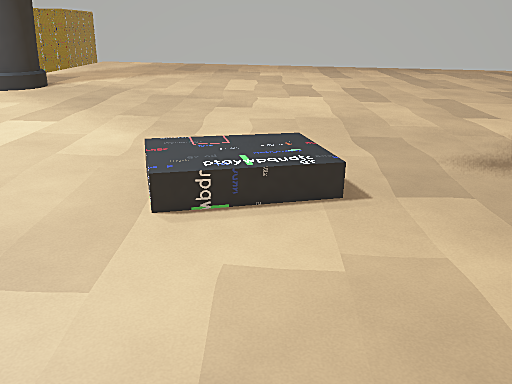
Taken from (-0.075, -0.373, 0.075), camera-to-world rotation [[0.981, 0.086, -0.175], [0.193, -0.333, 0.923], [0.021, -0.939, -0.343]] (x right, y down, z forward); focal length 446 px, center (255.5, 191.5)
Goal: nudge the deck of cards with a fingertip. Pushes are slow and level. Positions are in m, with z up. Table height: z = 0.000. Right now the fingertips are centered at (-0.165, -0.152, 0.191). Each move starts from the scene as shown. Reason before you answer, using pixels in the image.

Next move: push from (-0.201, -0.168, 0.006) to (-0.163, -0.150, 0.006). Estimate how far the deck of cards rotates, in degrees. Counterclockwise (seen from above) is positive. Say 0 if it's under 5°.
Center of mass: (237, 166)
Path: (93, 163) to (175, 159)
Looking along the push, its line passes 0.027 m left of the center of mass.
Pushing on the left turns it clockwise.
Answer: -15

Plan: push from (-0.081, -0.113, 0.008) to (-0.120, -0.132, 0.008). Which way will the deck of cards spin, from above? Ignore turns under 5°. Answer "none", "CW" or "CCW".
Center of mass: (237, 166)
Path: (328, 150) to (258, 154)
Looking along the push, its line passes 0.024 m right of the center of mass.
Pushing on the right turns it counterclockwise.
Answer: CCW
